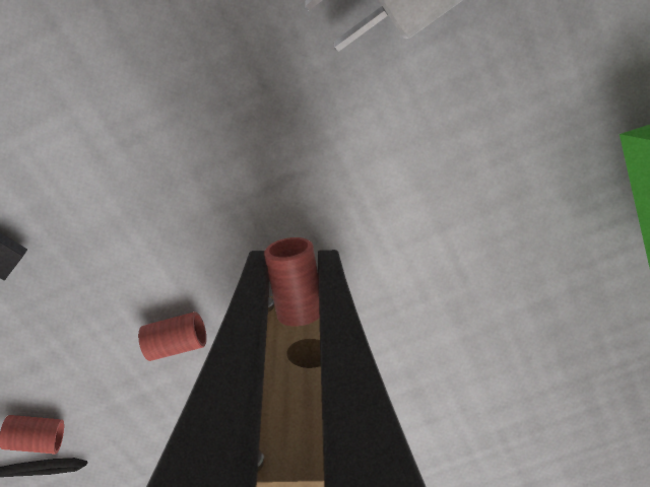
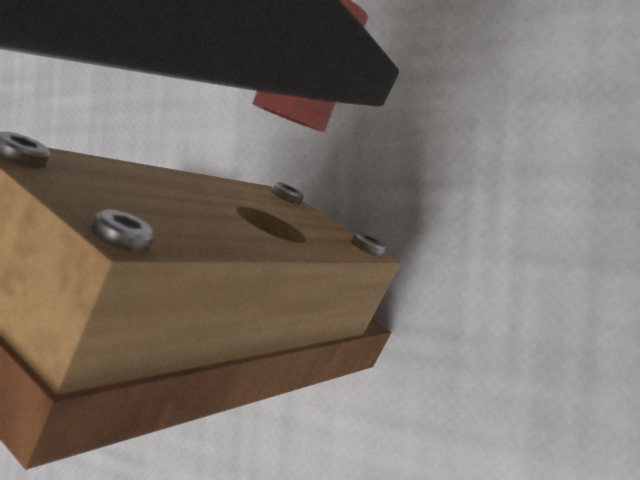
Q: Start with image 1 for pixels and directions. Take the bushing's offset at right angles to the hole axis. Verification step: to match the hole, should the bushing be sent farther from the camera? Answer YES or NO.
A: YES
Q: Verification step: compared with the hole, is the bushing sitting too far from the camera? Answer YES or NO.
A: NO
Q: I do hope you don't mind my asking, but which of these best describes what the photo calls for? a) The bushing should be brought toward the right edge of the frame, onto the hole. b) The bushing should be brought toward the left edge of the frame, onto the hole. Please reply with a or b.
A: a
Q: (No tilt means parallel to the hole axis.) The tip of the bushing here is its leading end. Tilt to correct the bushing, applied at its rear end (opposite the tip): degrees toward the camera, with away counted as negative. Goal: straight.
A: 4°
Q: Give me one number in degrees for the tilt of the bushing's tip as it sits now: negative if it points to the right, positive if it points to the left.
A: -8°
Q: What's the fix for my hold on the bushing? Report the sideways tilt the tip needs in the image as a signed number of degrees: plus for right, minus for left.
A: -8°
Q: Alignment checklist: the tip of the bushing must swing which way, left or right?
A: left
